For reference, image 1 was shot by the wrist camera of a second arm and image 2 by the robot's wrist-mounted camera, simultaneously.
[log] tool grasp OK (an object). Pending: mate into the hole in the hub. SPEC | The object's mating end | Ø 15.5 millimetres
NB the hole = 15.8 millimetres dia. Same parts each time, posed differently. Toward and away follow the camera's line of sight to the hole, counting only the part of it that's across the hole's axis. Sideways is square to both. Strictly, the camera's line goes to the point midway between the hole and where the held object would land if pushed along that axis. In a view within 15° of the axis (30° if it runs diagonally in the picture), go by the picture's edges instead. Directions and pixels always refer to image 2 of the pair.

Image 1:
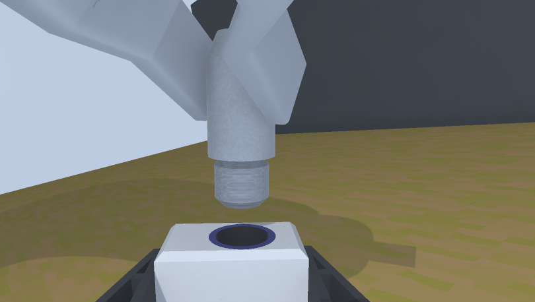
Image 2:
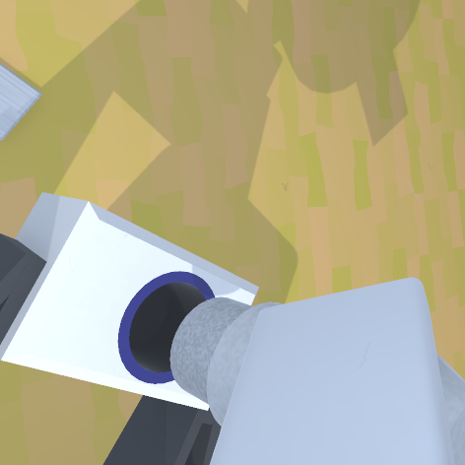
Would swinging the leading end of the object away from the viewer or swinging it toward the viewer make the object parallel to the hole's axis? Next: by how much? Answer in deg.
0.0 degrees
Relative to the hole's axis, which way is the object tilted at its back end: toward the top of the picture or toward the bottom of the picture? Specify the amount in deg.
0.0 degrees
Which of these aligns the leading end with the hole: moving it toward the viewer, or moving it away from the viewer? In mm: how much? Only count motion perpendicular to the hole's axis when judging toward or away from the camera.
0.0 mm
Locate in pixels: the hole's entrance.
(171, 326)
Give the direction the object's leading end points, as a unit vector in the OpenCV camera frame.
[-0.74, -0.06, 0.67]
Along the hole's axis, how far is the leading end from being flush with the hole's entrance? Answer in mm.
9.9 mm

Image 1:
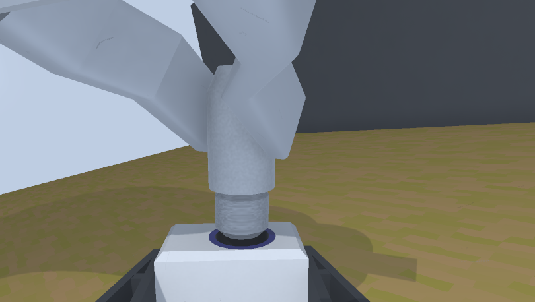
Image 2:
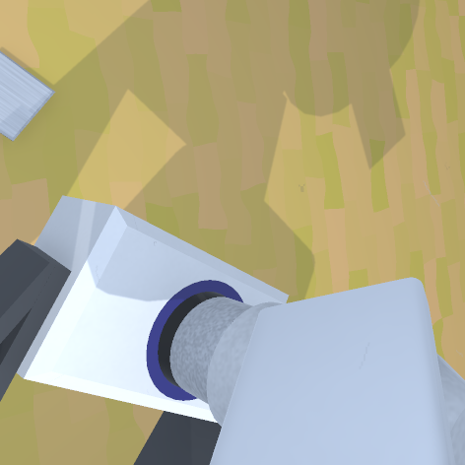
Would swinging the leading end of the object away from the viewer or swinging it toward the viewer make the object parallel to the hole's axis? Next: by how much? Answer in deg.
0.0 degrees
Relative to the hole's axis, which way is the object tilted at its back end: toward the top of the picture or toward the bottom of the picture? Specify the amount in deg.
0.0 degrees
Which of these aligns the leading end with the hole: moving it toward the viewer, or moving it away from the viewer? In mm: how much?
0.0 mm
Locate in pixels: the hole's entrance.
(201, 339)
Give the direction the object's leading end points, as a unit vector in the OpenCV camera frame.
[-0.74, -0.06, 0.67]
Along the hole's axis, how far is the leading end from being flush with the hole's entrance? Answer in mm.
1.0 mm

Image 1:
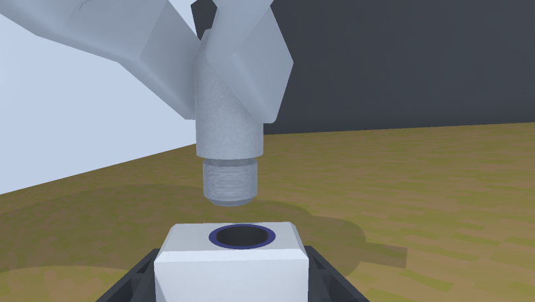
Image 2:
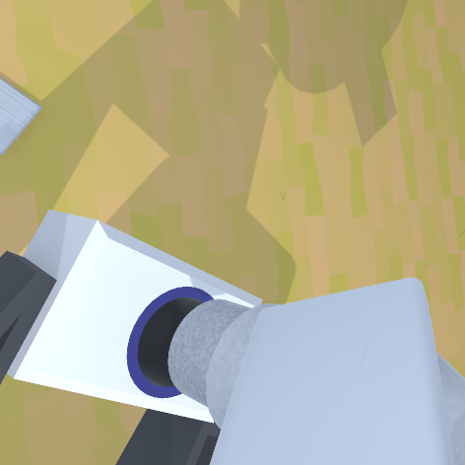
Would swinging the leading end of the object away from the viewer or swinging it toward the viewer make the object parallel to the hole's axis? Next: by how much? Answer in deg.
0.0 degrees
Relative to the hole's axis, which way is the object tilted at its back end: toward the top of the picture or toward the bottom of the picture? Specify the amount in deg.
0.0 degrees
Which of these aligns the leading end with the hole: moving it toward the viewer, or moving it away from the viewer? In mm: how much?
away, 3.3 mm
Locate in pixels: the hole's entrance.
(178, 341)
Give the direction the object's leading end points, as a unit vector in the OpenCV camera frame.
[-0.75, -0.05, 0.66]
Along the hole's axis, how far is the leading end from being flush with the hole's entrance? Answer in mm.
10.2 mm

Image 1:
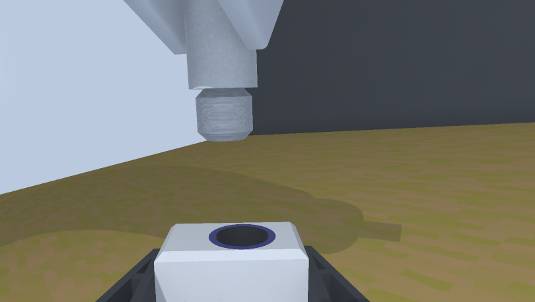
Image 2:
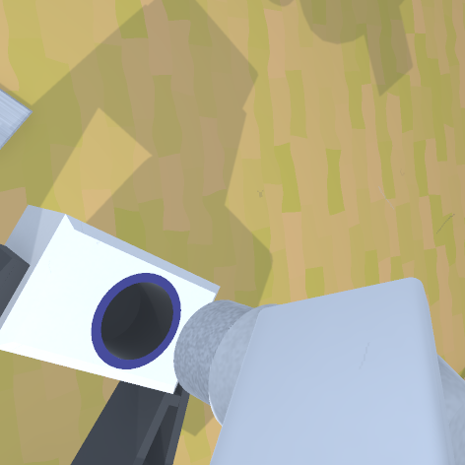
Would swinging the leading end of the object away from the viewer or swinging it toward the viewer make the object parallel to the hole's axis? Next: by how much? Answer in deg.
toward, 1.8 degrees
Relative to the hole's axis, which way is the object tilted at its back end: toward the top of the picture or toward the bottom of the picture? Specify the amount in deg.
up, 0.1 degrees
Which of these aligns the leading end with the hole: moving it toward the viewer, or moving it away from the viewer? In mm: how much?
away, 4.5 mm
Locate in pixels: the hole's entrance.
(138, 320)
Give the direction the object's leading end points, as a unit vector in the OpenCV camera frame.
[-0.72, -0.04, 0.69]
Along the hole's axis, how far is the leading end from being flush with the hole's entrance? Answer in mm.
28.4 mm

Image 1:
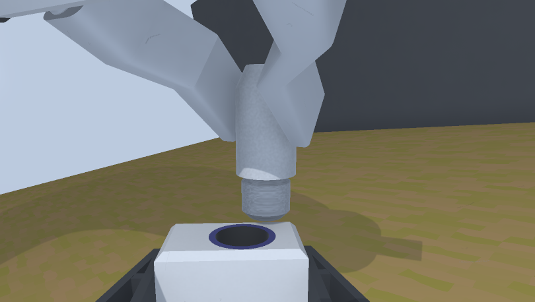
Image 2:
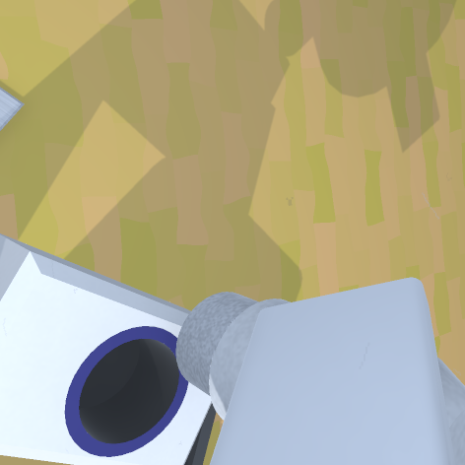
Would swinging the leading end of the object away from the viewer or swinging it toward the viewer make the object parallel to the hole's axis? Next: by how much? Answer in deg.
0.0 degrees
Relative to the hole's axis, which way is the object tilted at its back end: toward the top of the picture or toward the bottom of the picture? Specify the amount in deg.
0.0 degrees
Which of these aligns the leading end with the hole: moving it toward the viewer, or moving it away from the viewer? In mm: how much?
toward, 5.3 mm
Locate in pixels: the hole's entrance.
(132, 390)
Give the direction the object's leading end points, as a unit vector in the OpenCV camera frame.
[-0.71, -0.08, 0.70]
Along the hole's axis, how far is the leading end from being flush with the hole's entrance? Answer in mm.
2.1 mm
